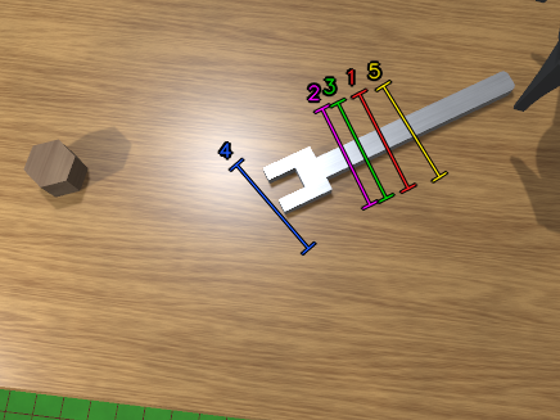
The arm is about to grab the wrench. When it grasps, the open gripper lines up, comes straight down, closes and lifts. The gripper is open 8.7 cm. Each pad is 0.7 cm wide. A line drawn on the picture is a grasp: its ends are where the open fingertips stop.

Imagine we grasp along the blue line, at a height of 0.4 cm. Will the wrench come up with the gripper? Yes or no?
No
